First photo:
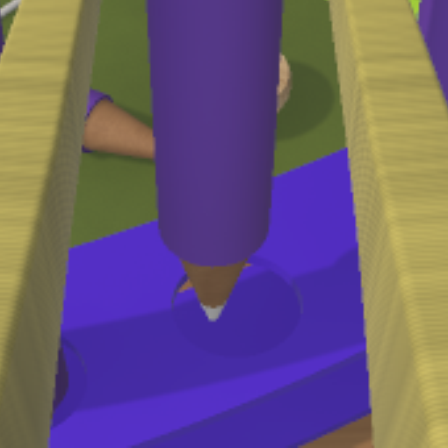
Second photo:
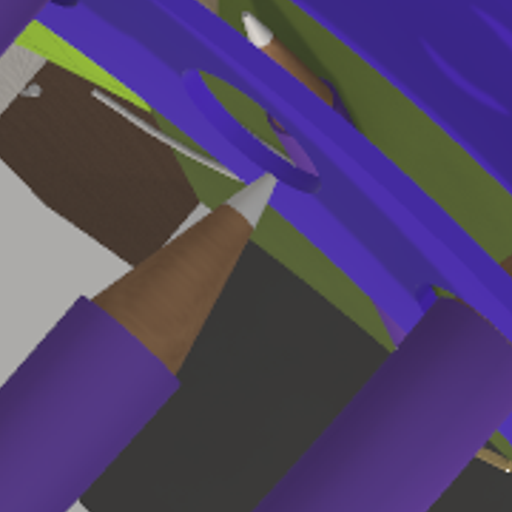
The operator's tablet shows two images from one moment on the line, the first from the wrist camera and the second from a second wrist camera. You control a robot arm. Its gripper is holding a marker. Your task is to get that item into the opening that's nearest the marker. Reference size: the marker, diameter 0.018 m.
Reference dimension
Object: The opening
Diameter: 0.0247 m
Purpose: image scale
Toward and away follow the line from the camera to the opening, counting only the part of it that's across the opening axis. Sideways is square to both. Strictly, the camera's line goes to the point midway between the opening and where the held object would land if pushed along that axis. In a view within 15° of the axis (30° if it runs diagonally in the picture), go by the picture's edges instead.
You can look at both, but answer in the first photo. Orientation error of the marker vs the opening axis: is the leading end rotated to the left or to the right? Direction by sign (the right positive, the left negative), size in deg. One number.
0.0

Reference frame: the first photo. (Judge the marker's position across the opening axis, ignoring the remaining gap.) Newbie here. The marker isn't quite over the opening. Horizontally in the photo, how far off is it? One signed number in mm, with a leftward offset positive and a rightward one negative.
+4 mm

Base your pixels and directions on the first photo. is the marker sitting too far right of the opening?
no

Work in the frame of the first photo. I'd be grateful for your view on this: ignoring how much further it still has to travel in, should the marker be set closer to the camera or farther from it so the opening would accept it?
farther

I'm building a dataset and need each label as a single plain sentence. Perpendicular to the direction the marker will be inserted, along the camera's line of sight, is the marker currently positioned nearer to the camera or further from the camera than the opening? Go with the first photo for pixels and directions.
It is positioned nearer to the camera.
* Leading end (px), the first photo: (213, 316)
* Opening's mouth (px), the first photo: (236, 304)
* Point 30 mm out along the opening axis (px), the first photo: (240, 213)
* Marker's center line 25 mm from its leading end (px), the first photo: (213, 242)
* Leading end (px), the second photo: (272, 176)
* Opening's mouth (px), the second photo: (251, 131)
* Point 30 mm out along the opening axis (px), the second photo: (117, 286)
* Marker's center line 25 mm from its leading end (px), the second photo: (157, 309)
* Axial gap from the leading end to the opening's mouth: 4 mm
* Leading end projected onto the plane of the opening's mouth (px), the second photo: (289, 156)
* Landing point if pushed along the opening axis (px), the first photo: (212, 327)

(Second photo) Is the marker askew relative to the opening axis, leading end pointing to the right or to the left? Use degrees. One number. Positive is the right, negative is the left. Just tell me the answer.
0.0
